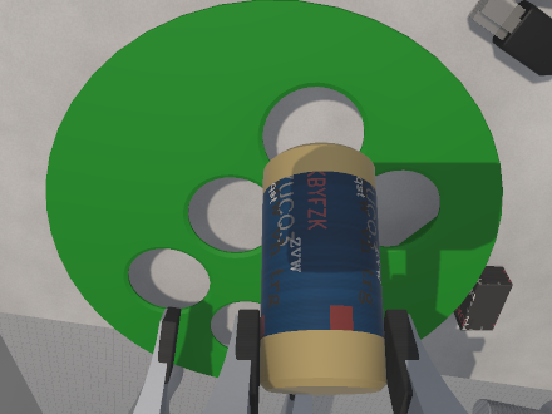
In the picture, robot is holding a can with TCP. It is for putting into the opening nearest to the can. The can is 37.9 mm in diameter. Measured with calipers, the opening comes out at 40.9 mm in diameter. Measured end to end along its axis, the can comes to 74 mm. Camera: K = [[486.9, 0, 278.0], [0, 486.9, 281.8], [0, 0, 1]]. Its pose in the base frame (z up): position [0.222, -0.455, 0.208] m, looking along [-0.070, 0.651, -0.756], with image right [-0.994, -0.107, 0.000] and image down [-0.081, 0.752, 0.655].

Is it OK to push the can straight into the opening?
No. Tilt the can's back end 5.6° right and 31.9° closer to the camera, pivoting on its leading end. Move the can 4.6 mm farther from the camera. Then guide it straight in.

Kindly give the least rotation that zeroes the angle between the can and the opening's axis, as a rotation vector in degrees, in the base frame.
[32, 3, 0]

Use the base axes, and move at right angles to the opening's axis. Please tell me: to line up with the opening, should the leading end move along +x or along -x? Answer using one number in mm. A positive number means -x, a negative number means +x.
+0.8

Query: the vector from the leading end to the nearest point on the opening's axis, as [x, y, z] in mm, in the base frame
[-0.8, 4.5, 0.0]

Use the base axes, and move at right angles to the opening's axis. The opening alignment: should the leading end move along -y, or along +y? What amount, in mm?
+y, 4.5 mm

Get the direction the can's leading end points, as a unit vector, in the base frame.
[0.05, -0.53, -0.85]

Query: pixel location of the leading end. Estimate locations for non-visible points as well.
(318, 170)

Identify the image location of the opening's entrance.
(313, 139)

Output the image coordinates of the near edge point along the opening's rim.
(307, 88)

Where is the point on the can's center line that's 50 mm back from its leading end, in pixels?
(321, 312)

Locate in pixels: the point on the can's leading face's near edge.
(311, 143)

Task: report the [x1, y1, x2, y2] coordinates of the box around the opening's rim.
[262, 88, 364, 184]

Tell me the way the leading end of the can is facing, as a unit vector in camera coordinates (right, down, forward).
[0.01, -0.96, 0.29]

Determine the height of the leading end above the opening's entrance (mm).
34.4 mm

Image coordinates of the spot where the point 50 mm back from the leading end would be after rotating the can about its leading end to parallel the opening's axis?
(330, 261)

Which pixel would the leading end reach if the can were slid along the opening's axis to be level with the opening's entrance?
(313, 128)
